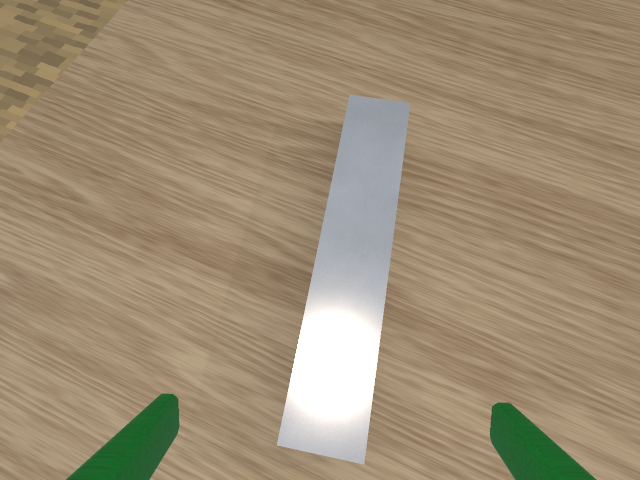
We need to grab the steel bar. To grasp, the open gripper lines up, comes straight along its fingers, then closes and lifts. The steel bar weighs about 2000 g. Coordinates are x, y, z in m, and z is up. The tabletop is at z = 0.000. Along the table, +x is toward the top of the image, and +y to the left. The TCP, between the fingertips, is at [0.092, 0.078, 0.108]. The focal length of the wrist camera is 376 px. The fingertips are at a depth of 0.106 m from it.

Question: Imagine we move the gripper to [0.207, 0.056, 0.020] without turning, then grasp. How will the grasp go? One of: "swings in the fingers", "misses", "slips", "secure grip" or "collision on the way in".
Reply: swings in the fingers

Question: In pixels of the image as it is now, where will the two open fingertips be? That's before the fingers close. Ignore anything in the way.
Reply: [291, 201] and [435, 203]

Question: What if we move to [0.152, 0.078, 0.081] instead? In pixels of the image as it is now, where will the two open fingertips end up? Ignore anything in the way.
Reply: [223, 248] and [438, 252]

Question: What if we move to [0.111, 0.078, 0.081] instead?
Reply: [213, 351] and [451, 356]

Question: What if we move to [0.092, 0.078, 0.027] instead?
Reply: [239, 405] and [421, 410]

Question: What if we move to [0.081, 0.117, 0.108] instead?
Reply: [31, 456] and [351, 465]

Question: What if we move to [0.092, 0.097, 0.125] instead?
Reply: [74, 416] and [439, 426]

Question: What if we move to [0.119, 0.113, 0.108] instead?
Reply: [81, 316] and [362, 322]
